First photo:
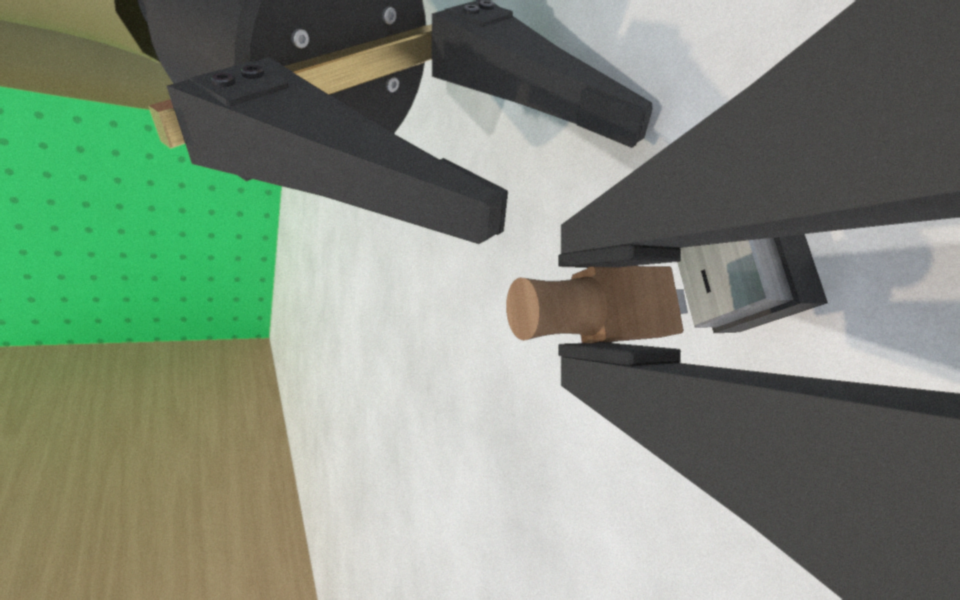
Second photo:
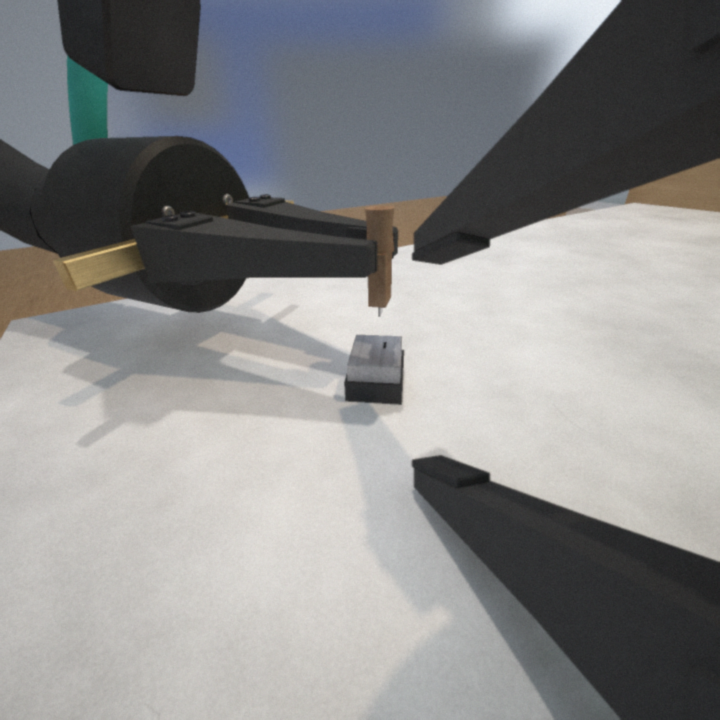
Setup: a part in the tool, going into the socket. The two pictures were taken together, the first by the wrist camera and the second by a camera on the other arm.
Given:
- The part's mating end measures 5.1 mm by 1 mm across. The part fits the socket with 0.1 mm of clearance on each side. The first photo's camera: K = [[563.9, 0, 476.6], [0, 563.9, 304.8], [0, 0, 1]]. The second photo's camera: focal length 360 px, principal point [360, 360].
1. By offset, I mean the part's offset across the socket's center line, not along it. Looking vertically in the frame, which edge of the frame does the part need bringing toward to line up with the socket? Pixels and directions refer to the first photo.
The top edge
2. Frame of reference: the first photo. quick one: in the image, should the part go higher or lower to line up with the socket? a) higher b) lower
a
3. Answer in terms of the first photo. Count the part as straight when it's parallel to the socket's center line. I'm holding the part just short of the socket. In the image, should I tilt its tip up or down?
Down
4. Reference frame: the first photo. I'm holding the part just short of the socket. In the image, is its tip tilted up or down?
Up
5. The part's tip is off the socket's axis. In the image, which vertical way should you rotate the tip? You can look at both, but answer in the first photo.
Down
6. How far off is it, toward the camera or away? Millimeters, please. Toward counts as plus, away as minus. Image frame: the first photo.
+4 mm
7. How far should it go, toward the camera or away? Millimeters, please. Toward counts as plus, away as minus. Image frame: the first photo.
-4 mm
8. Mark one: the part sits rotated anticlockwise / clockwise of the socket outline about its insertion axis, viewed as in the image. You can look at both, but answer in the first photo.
clockwise
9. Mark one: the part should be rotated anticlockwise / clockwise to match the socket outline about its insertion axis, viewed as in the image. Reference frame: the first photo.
anticlockwise
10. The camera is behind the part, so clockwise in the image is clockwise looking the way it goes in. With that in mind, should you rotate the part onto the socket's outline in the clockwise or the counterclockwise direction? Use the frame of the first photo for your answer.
Rotate it in the counterclockwise direction.
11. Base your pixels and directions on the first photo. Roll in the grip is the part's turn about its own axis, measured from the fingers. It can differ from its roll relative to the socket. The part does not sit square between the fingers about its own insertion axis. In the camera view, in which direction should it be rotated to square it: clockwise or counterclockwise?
Clockwise
